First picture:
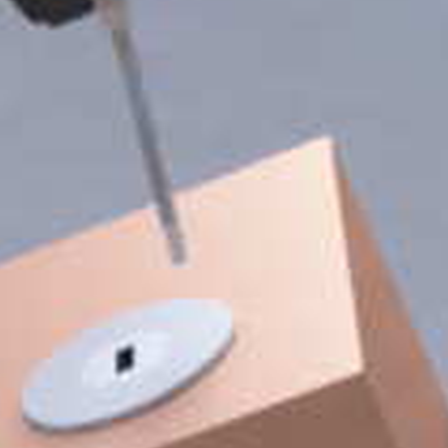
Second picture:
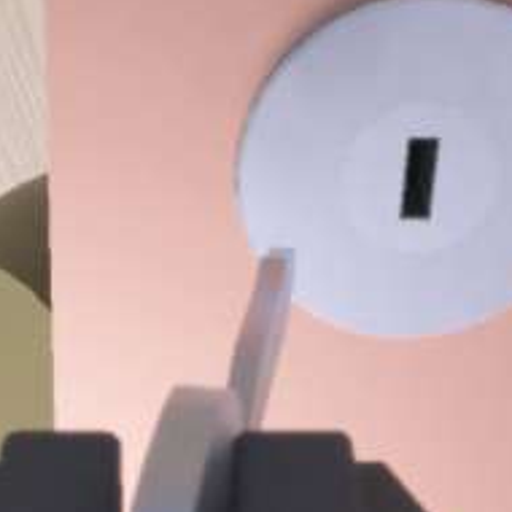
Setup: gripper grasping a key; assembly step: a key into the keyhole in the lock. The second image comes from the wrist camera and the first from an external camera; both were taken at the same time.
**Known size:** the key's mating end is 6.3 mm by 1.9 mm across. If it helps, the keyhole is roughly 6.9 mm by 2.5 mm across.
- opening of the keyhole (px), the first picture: [124, 359]
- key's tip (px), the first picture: [179, 260]
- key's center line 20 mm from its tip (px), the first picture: [141, 112]
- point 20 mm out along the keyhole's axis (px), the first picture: [58, 222]
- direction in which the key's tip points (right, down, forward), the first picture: [0.27, 0.91, 0.32]
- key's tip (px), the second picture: [282, 258]
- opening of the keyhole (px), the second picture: [419, 179]
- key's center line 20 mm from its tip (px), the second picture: [246, 395]
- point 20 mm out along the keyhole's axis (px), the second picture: [457, 297]
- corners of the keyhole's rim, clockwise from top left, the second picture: [408, 136], [440, 137], [429, 220], [398, 219]
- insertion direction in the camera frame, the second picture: [0.01, -0.56, 0.83]
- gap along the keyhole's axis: 8 mm
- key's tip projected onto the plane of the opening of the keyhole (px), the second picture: [276, 212]
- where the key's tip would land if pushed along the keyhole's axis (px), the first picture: [206, 318]
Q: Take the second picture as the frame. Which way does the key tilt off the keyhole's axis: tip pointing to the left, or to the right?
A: right
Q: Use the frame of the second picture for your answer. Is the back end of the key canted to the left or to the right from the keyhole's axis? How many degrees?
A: 10° left
